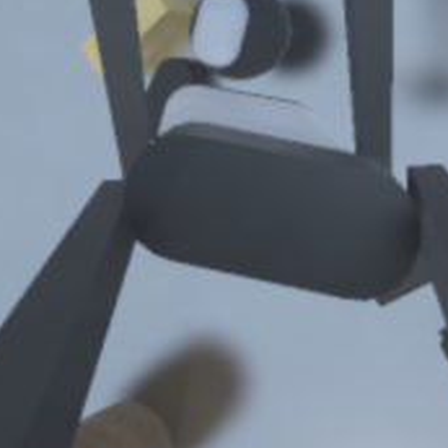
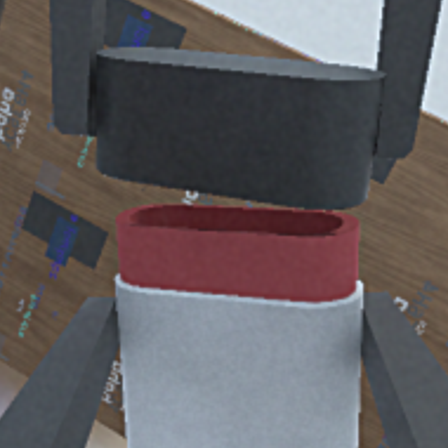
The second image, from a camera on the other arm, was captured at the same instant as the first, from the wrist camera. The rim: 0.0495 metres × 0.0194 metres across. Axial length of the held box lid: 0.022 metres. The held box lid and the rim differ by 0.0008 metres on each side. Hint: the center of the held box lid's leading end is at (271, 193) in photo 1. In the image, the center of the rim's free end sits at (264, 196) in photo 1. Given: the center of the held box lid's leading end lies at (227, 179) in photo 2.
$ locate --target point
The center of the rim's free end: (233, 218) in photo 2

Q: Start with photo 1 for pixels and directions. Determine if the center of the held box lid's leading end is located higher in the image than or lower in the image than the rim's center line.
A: Higher
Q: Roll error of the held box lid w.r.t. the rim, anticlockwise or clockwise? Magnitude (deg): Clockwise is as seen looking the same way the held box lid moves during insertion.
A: 0.8° clockwise
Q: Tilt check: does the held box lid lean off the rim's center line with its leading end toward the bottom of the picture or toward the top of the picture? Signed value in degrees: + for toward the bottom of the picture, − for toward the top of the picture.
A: 2.8
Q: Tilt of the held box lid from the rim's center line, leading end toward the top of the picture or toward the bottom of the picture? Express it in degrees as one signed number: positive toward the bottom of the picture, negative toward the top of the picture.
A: 2.8
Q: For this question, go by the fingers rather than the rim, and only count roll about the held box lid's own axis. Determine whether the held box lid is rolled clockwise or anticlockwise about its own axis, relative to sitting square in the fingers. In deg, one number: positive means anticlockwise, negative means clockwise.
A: -14.7
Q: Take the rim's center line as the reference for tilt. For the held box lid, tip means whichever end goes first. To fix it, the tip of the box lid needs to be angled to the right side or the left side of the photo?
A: It needs to be angled to the left side.
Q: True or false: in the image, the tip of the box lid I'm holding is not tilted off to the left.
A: True
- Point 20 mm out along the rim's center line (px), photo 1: (273, 222)
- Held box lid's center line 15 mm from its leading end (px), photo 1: (270, 209)
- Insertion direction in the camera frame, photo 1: [-0.02, -0.16, 0.99]
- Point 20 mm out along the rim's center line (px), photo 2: (230, 118)
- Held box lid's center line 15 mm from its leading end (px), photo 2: (232, 101)
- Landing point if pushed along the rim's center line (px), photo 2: (228, 222)
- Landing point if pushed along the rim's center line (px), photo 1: (268, 184)
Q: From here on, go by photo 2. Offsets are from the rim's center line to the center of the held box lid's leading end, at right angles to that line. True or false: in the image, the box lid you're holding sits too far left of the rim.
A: True
